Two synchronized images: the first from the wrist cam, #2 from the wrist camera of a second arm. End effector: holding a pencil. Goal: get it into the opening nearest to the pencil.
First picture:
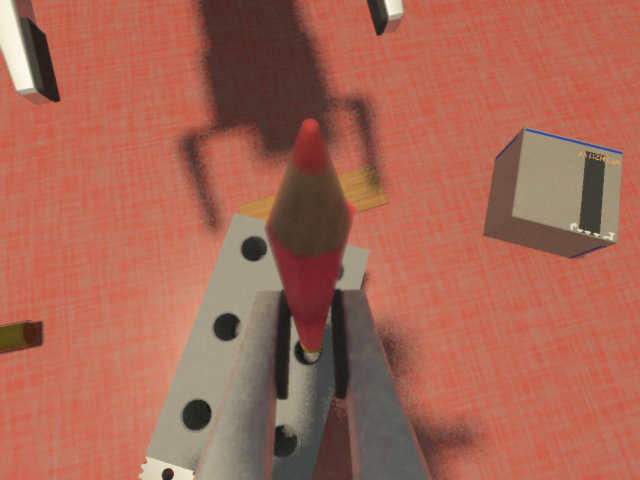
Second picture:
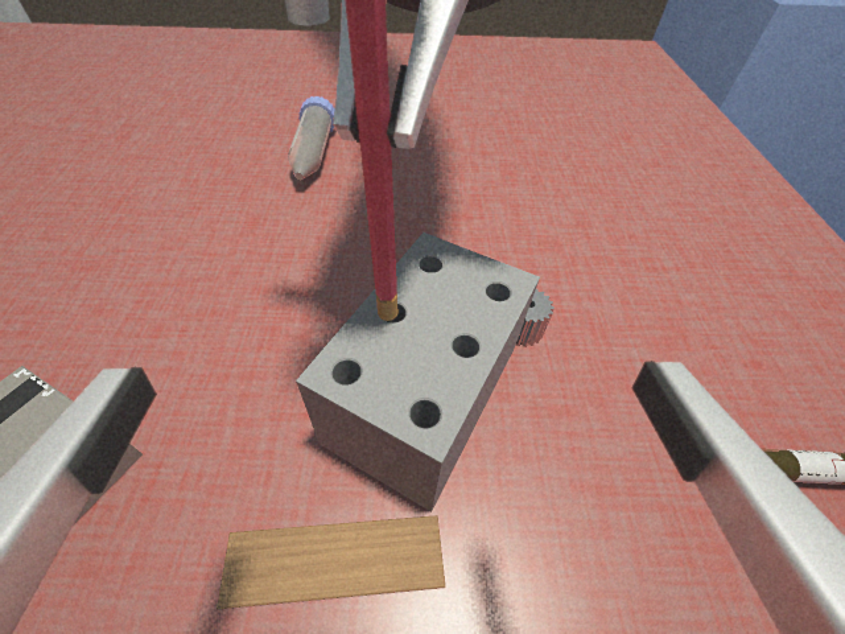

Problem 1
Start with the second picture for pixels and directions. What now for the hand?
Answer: Tilt the pencil's tail end 4° further from the camera, pivoting on its leading end. Move the pencil 2.2 mm to the right and 2.5 mm further from the camera. Then guide it straight in.
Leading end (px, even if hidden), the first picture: [311, 342]
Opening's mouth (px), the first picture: [308, 350]
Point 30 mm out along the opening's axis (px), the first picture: [306, 350]
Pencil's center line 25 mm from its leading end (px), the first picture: [311, 335]
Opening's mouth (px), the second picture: [393, 311]
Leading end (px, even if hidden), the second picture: [387, 313]
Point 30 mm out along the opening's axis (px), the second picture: [392, 259]
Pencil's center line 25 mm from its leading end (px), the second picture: [385, 273]
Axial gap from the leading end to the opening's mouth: 1.8 mm
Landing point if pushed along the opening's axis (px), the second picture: [388, 316]
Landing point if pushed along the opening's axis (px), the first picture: [311, 342]
